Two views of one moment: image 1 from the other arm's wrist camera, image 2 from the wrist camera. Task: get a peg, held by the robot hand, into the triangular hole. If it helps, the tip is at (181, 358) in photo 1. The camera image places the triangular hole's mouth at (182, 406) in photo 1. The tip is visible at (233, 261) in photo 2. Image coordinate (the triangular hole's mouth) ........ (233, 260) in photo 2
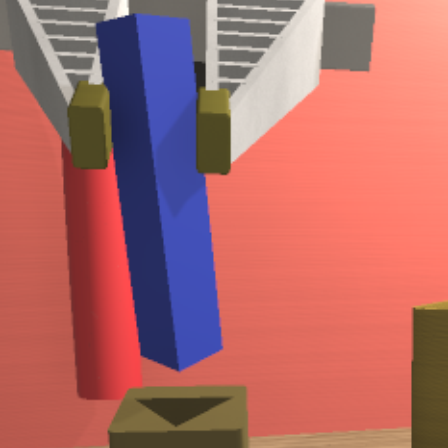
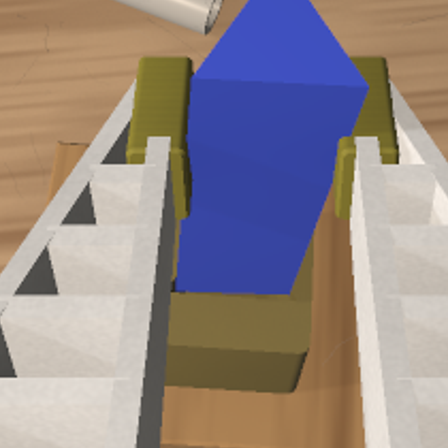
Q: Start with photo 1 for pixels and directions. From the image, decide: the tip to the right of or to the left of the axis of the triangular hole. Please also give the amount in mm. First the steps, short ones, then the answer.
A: Tip at (181, 358), triangular hole at (182, 406)
Gap along the axis ≈ 11.5 mm
Pushed straight in, it lands at (183, 401)
Its miss has a component of 2.3 px to the right
Scale that way ≈ 3.91 px/mm
Offset = 2.3 / 3.91 = 0.6 mm
So: 0.6 mm right
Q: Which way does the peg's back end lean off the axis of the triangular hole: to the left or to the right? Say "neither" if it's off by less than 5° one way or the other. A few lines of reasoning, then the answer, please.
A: Tip at (181, 358)
50 mm back along its center line: (156, 154)
If it were straight, that would be at (167, 153)
The difference has a component of 11.4 px to the left
At about 4.3 px/mm, that's 11.4 / 4.3 = 2.7 mm
Its back end leans asin(2.7 / 50) = 3° that way, so its tip points to the right
So: neither
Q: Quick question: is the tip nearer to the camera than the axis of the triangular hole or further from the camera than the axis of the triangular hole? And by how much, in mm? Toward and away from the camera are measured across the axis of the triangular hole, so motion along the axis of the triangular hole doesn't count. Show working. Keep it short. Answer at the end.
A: Photo 1: tip at (181, 358), triangular hole at (182, 406)
Photo 2: tip at (233, 261), triangular hole at (233, 260)
Let g be the gap along the axis, d the offset away from photo 1's camera, and s the offset to the right in photo 1
s ≈ 0.6 mm
In photo 1 it looks 12.4 mm out along the axis: 0.95 g + 0.31 d = 12.4
In photo 2 it looks -0.3 mm out along the axis: 0.35 g - 0.93 d - 0.09 s = -0.3
Solving: g = 11.5 mm, d = 4.6 mm
So: 4.6 mm further
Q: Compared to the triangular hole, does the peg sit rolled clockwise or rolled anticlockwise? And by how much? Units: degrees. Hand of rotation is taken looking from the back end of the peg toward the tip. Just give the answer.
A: 3° anticlockwise
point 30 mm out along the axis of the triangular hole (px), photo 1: (174, 290)
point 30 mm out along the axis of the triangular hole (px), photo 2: (237, 200)
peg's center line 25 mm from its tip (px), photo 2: (244, 210)
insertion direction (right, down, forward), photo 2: [-0.05, 0.49, 0.87]
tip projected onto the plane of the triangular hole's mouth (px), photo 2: (231, 281)
